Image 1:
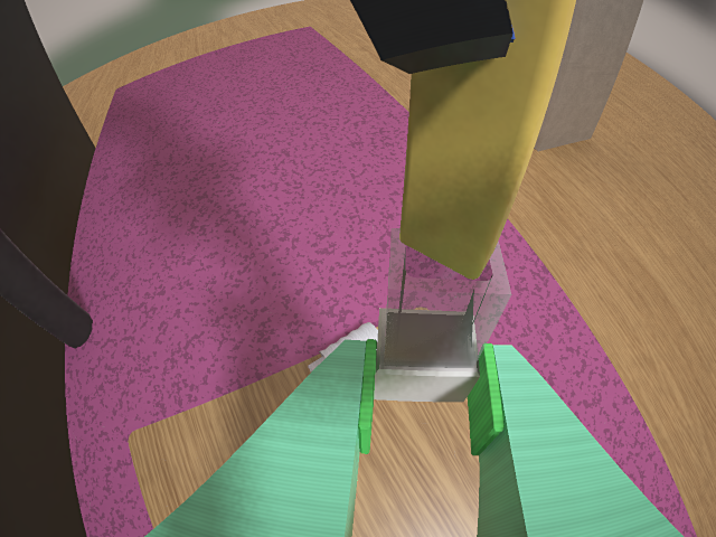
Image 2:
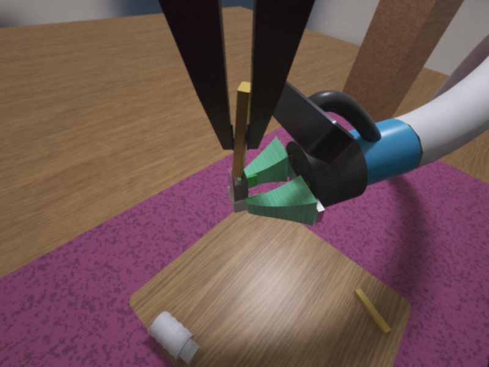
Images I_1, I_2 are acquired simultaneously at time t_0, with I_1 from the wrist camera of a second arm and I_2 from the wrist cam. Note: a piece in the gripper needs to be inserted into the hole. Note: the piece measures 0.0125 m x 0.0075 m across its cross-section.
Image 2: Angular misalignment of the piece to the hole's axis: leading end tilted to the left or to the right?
Left

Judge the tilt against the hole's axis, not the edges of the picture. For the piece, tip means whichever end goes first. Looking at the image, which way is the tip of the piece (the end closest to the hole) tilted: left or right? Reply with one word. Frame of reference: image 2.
left

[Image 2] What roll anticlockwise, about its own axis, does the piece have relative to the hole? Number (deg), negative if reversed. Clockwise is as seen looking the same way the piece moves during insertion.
-31.3

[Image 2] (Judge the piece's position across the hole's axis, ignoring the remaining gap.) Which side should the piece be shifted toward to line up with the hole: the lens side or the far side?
the far side

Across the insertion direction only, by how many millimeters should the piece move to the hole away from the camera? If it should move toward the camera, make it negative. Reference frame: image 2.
+0.7 mm

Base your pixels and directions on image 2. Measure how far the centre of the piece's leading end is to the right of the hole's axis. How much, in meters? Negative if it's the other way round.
0.0007

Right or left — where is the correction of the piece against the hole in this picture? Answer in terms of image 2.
Left

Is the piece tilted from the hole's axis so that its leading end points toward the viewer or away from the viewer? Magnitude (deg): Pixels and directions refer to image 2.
1.7° toward

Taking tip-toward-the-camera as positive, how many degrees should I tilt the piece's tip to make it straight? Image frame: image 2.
-1.7 degrees

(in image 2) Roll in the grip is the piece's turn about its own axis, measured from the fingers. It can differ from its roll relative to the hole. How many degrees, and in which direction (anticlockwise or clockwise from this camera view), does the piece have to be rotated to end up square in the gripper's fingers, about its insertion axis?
15.8°, anticlockwise

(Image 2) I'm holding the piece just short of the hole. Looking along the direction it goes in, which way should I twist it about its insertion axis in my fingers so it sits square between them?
Counterclockwise
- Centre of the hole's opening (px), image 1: [448, 258]
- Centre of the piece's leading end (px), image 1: [447, 242]
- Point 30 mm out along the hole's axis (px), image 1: [485, 52]
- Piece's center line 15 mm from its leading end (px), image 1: [468, 156]
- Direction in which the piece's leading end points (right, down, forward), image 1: [0.03, 0.57, 0.82]
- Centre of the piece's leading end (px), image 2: [238, 171]
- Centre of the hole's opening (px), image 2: [237, 174]
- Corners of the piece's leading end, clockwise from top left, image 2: [235, 165], [244, 167], [240, 178], [231, 176]
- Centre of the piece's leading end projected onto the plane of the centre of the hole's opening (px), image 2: [238, 175]
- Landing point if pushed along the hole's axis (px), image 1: [443, 261]

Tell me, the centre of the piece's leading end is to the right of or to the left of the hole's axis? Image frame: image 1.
Left
